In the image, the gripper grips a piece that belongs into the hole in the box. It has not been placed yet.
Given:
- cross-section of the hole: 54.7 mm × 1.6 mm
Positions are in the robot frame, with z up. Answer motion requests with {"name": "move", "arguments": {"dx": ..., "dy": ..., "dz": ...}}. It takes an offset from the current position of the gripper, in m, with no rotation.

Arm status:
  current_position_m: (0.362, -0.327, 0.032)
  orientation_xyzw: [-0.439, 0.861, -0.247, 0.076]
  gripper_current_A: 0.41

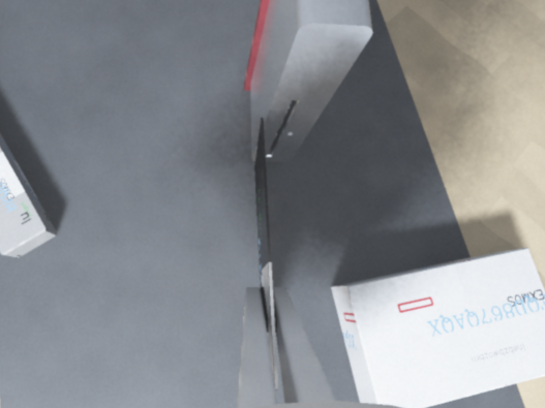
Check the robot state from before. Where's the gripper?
(0.362, -0.327, 0.032)
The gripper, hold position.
{"name": "move", "arguments": {"dx": 0.000, "dy": 0.000, "dz": 0.000}}
